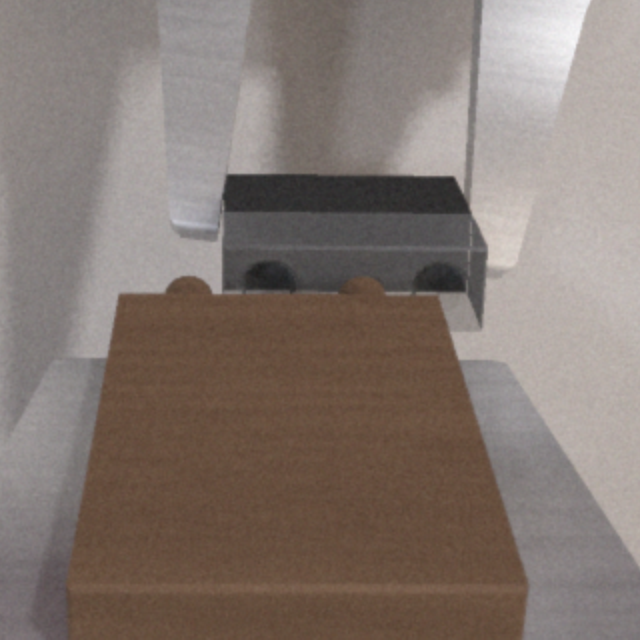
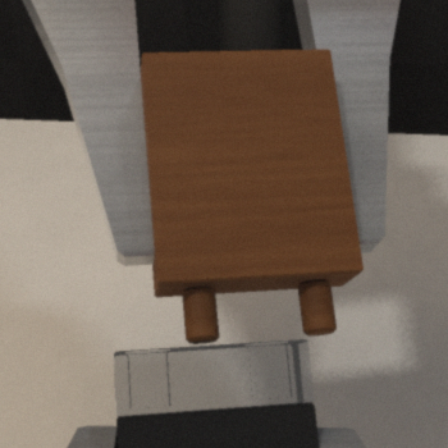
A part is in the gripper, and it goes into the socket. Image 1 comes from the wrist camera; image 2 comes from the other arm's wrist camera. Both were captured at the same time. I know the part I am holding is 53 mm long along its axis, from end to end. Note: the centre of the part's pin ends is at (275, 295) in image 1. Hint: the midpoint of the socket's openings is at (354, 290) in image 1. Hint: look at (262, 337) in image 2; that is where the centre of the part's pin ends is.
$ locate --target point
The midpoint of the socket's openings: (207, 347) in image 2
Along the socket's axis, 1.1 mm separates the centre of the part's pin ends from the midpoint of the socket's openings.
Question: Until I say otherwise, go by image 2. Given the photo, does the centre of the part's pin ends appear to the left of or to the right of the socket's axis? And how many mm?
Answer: 9.4 mm right
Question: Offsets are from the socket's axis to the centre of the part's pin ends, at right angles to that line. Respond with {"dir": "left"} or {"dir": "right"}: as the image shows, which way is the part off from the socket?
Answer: {"dir": "right"}
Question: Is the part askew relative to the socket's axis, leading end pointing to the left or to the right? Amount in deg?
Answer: 1° right
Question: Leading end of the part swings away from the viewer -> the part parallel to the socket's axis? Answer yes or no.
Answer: yes
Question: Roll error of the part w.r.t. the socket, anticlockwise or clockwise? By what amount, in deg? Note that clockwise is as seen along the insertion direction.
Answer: 0°
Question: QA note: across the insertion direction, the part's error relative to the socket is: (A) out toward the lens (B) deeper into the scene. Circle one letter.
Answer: B
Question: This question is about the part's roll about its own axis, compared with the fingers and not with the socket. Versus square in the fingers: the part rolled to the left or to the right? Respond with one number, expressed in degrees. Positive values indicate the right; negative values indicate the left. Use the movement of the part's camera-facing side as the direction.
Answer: 0
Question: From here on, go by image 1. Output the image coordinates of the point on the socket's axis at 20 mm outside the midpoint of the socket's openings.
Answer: (371, 379)
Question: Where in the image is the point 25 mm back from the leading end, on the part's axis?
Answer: (283, 425)
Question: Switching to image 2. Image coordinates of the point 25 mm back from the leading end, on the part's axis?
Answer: (247, 201)
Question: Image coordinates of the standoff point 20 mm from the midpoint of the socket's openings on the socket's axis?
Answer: (199, 233)
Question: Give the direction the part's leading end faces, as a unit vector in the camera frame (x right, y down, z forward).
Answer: [0.08, 0.96, -0.28]
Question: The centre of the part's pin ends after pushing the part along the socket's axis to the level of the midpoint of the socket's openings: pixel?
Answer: (262, 344)
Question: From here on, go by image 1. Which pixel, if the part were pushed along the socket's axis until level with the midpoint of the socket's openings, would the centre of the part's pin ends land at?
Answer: (274, 290)
